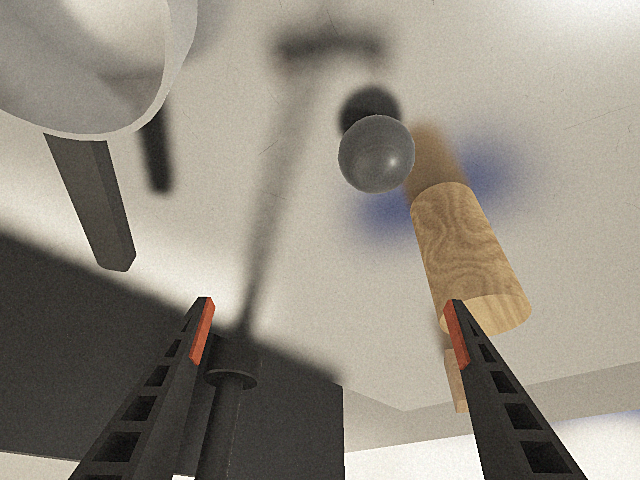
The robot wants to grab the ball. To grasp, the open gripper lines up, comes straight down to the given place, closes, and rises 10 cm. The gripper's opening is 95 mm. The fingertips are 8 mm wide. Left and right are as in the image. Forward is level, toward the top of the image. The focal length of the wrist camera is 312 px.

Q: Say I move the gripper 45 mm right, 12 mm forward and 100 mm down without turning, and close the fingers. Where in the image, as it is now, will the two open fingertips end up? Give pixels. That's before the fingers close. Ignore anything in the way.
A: [325, 150] and [484, 149]

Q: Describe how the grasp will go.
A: It's held firmly, and lifts cleanly.

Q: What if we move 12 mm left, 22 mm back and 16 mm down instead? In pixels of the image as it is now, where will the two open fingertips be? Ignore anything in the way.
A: [207, 298] and [398, 300]

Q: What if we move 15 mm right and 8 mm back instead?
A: [252, 312] and [474, 315]
